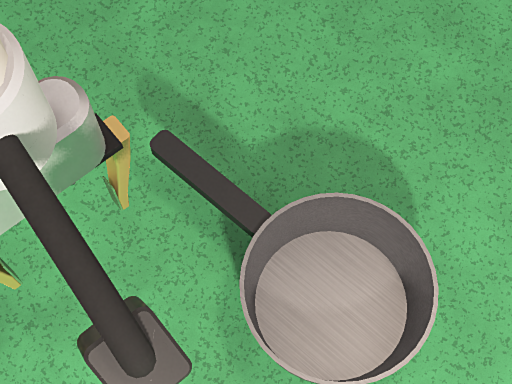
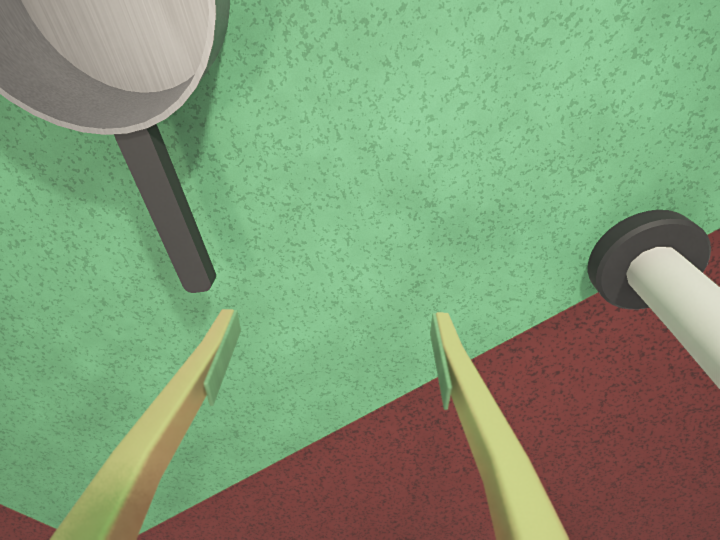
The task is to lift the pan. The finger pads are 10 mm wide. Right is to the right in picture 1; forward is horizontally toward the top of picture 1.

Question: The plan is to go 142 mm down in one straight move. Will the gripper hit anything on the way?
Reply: No.
